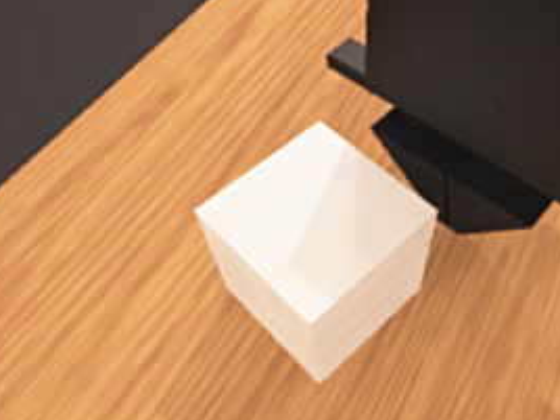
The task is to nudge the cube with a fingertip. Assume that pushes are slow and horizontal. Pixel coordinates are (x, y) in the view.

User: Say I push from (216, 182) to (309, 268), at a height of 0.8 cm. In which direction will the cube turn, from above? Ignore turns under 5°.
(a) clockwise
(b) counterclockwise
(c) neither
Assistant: c
